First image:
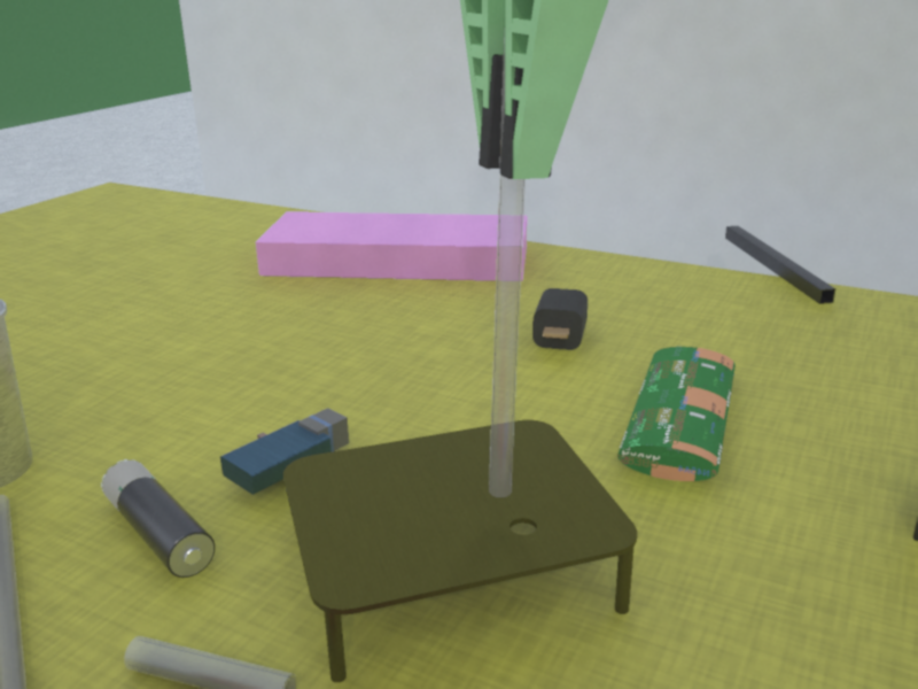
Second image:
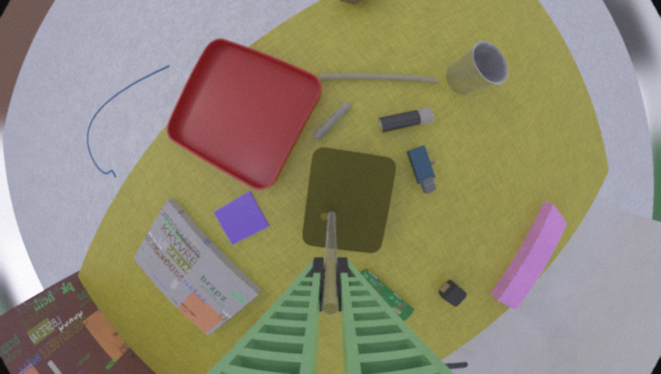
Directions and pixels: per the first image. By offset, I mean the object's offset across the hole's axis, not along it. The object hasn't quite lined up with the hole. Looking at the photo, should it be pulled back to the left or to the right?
It should be pulled back to the right.
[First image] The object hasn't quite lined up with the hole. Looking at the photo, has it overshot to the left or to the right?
It has overshot to the left.
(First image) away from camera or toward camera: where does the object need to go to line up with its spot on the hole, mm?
toward camera, 4.0 mm
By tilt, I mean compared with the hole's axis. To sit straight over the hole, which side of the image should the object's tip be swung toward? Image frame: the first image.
Right
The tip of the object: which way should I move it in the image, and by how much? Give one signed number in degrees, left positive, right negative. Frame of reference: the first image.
-1.8°
